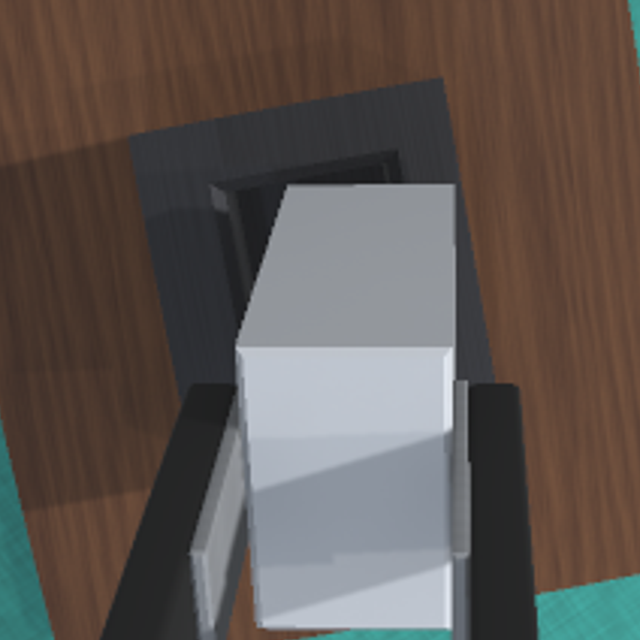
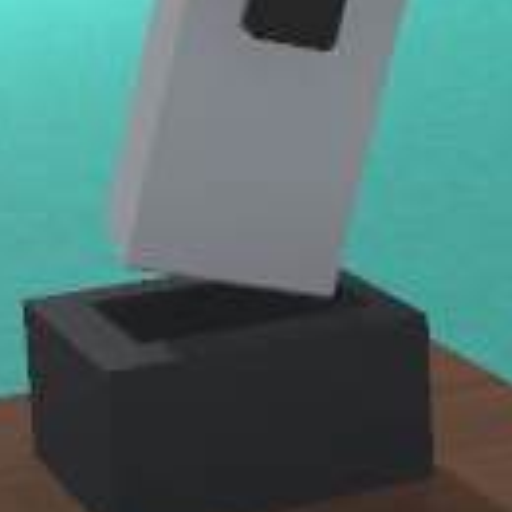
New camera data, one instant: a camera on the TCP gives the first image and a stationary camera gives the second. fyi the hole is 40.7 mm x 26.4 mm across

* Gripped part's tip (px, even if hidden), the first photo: (373, 303)
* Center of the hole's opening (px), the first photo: (328, 303)
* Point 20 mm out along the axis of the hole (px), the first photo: (328, 320)
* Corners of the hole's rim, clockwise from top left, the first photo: (224, 193), (387, 163), (431, 410), (272, 440)
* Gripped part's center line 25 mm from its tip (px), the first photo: (364, 371)
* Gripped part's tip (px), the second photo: (215, 262)
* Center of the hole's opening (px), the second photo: (228, 303)
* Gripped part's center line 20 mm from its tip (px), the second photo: (239, 162)
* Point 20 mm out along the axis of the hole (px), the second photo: (222, 198)
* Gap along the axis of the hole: 6 mm
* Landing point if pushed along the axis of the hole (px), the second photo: (217, 294)
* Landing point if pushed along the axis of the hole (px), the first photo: (372, 298)
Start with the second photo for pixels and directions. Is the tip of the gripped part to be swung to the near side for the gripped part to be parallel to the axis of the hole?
Yes
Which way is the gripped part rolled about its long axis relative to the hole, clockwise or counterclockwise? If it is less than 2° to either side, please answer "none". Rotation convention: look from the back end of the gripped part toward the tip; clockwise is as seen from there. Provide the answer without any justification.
Clockwise
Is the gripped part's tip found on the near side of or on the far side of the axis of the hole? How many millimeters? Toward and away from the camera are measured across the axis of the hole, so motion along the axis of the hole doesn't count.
7 mm to the far side
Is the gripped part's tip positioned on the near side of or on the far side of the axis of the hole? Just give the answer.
Far side
